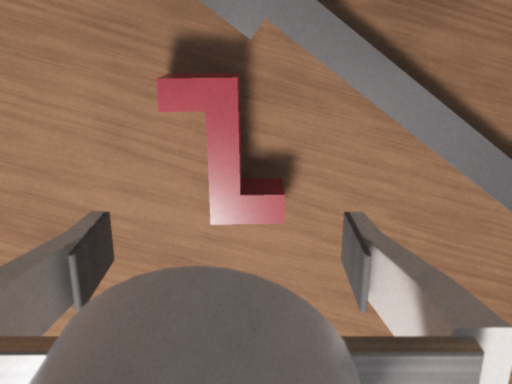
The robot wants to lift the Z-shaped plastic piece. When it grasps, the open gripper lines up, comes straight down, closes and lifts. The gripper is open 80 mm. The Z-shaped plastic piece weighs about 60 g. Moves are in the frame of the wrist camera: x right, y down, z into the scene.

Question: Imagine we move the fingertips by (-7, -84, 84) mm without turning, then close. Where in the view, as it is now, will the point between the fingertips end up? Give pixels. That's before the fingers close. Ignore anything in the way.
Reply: (224, 62)

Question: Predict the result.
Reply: It slips out as the fingers close.
